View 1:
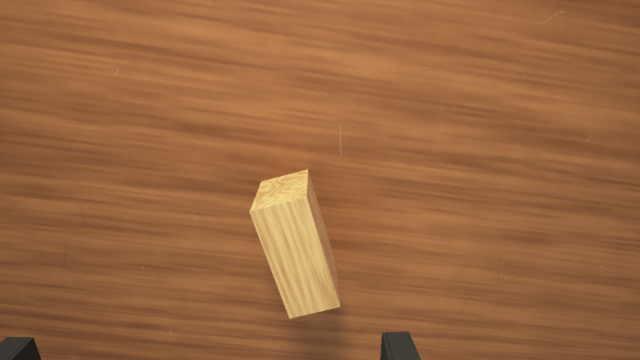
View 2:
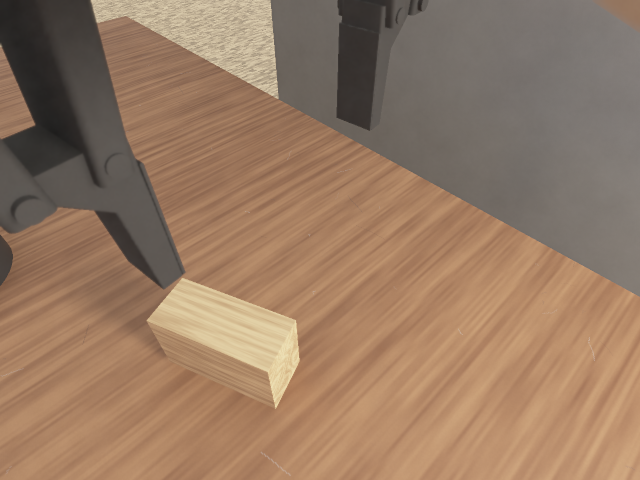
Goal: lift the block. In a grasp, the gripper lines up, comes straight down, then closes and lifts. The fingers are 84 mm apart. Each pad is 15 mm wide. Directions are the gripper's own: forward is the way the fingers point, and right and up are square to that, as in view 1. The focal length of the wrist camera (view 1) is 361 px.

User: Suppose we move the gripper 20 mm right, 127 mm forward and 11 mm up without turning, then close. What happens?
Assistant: It slips out as the fingers close.
